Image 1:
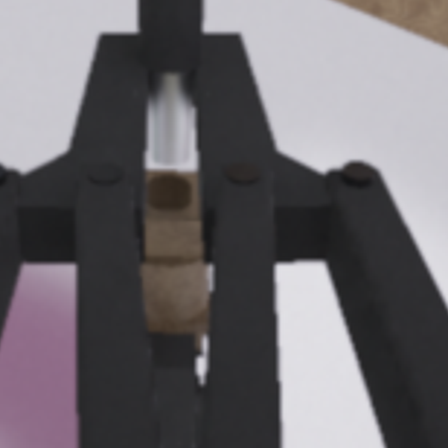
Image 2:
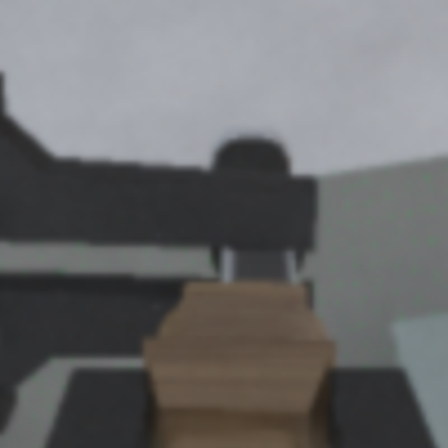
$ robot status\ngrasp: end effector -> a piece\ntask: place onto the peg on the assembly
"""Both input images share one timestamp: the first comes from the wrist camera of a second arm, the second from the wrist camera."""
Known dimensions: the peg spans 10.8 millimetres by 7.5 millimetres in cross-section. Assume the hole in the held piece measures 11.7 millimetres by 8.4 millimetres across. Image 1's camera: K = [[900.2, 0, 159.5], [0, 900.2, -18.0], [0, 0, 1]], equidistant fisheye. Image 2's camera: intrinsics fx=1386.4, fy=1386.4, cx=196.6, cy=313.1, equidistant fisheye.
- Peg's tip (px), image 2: (261, 302)

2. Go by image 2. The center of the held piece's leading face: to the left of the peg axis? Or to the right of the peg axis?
Left

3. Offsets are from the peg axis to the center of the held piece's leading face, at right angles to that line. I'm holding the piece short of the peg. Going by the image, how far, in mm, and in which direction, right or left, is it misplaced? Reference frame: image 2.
2 mm, left
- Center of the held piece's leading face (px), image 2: (246, 326)
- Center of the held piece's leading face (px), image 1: (169, 192)
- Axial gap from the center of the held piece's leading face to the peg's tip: 8 mm
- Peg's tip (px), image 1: (170, 148)
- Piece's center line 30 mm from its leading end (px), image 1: (165, 311)
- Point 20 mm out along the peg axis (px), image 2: (265, 360)

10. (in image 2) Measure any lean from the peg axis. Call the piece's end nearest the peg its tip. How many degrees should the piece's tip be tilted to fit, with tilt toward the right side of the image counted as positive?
-3.1°

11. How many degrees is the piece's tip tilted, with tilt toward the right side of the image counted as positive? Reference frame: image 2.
3.1°
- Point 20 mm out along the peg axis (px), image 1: (169, 231)
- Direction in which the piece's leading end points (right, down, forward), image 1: [0.02, -0.93, -0.37]
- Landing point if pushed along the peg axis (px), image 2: (245, 302)
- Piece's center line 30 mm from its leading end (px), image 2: (236, 433)
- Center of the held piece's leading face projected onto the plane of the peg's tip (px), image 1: (169, 155)

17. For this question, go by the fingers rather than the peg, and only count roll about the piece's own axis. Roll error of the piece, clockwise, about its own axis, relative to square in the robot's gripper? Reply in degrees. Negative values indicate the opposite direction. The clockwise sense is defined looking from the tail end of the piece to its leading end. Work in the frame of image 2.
0.0

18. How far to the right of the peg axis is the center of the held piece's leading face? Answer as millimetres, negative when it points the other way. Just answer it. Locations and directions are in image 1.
0
